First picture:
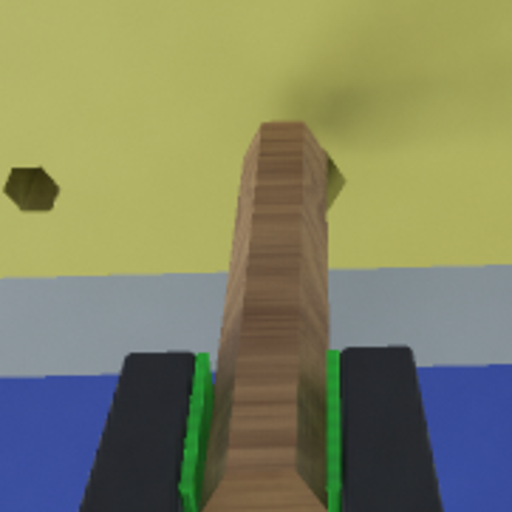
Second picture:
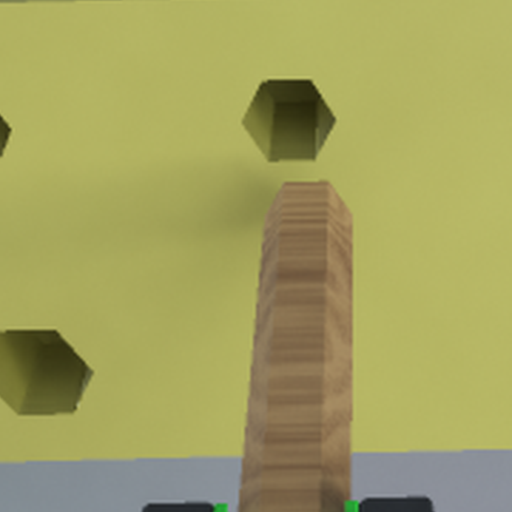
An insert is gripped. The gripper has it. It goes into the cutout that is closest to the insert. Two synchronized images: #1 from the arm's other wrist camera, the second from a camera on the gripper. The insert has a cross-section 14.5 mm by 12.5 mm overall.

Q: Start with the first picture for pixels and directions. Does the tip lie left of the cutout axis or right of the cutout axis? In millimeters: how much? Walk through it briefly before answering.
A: Tip at (284, 155), cutout at (304, 182)
Gap along the axis ≈ 10.4 mm
Pushed straight in, it lands at (286, 126)
Its miss has a component of 20.7 px left
Scale that way ≈ 5.42 px/mm
Offset = 20.7 / 5.42 = 3.8 mm
Answer: Left, 3.8 mm
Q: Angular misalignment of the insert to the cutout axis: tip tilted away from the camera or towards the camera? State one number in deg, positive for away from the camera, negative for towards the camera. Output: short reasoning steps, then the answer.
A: If it were straight, the insert would be seen about 30° from end-on
It's seen about 23° from end-on
Its back end leans 30 - 23 = 7° towards the camera, so its tip points away from the camera
Answer: 7
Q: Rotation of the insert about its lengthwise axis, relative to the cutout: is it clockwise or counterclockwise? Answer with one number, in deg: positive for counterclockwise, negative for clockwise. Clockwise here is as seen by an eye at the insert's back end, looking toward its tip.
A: 0
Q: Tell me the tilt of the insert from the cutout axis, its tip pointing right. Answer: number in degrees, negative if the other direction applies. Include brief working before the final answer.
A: Tip at (284, 155)
50 mm back along its center line: (276, 297)
If it were straight, that would be at (275, 334)
The difference has a component of 0.1 px right
At about 7.1 px/mm, that's 0.1 / 7.1 = 0.0 mm
Its back end leans asin(0.0 / 50) = 0° that way
Answer: 0
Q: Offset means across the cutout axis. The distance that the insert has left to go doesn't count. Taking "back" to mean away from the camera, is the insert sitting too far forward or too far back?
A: too far forward
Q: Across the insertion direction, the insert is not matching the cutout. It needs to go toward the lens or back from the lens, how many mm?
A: Back from the lens, 11.5 mm.
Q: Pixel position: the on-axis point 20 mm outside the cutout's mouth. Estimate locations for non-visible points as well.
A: (303, 242)
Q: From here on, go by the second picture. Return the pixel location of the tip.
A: (308, 215)
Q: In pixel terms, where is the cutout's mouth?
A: (288, 121)
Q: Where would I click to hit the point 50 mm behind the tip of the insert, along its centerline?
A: (298, 421)
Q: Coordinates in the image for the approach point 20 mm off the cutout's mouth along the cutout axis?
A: (284, 172)
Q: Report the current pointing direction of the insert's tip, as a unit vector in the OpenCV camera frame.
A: [0.00, -0.73, 0.68]
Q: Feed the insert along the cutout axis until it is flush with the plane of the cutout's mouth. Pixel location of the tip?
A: (309, 188)
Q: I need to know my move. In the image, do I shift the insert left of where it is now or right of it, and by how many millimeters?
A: Left of it, 4.3 mm
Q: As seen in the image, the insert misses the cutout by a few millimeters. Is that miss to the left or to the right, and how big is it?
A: To the right, 4.3 mm
